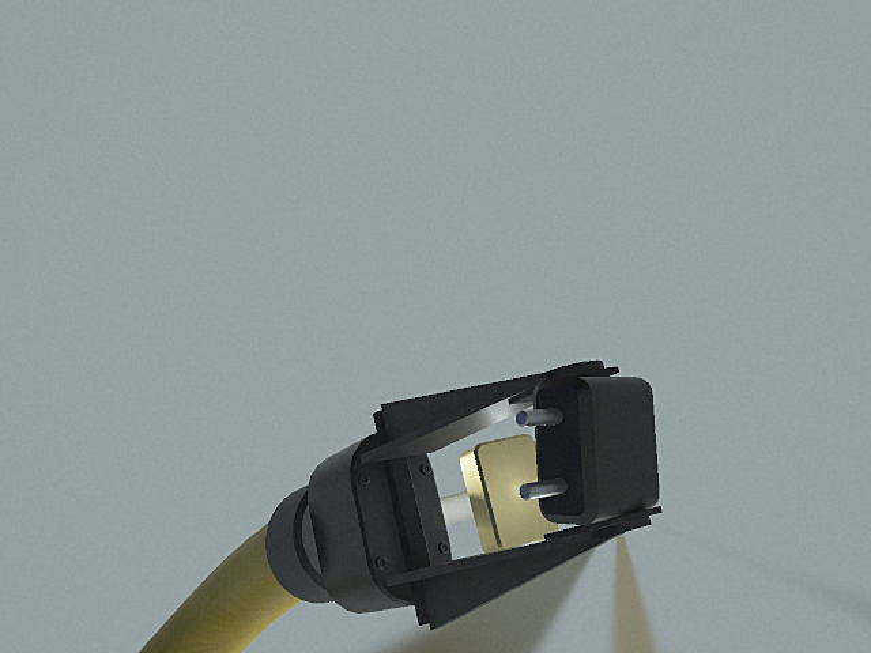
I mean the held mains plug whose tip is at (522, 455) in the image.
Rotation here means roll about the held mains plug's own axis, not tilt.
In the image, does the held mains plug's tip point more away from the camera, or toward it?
toward

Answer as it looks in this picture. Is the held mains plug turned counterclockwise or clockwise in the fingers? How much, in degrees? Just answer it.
clockwise, 15 deg

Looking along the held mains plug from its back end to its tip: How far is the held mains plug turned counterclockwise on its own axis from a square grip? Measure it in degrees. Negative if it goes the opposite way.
15

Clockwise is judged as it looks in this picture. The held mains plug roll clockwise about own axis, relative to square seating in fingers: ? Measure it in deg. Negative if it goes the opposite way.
15

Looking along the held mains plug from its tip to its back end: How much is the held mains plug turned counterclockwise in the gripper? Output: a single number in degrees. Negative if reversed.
-15
